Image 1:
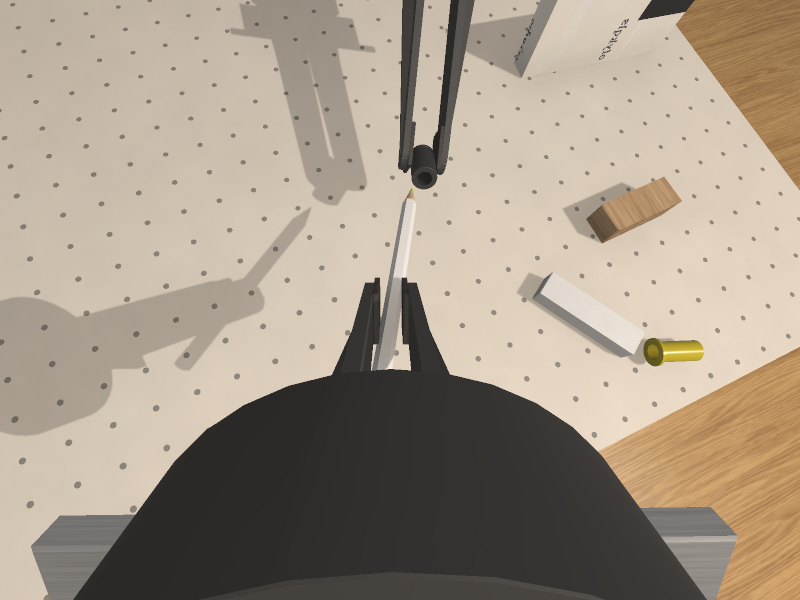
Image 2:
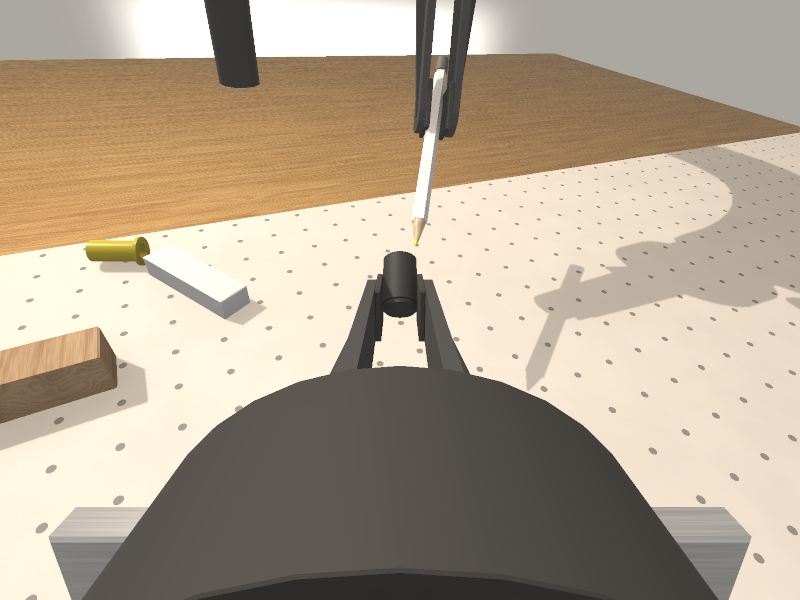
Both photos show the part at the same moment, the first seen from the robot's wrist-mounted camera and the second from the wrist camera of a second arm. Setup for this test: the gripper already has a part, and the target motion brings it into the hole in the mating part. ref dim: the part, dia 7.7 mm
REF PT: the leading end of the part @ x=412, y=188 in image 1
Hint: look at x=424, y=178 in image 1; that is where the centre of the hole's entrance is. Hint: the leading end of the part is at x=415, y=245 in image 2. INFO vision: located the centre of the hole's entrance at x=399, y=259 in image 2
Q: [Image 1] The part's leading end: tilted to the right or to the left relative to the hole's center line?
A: right
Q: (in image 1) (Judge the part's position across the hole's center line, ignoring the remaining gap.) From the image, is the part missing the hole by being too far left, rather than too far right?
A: Yes
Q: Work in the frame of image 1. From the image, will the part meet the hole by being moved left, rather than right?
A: No
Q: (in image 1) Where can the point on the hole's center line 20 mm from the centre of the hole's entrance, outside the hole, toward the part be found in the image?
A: x=426, y=199
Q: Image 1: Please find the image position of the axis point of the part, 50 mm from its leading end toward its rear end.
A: x=402, y=248
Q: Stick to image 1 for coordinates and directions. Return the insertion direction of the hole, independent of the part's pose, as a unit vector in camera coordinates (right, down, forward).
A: [-0.02, -0.77, 0.64]
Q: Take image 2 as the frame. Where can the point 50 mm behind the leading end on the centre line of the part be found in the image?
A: x=427, y=168
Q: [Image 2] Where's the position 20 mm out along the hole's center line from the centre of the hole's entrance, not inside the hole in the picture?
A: x=399, y=223
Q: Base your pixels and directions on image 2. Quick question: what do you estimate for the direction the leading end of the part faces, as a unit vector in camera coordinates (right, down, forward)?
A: [-0.14, 0.88, -0.46]
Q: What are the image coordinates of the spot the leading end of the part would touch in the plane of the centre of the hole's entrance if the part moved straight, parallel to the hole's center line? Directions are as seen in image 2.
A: x=416, y=261
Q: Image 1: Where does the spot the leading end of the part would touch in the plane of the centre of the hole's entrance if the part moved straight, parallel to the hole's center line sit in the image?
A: x=411, y=179
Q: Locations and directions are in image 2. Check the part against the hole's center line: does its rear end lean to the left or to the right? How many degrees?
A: right, 8°
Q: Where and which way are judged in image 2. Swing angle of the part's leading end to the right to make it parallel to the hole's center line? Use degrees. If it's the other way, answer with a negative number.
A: 8
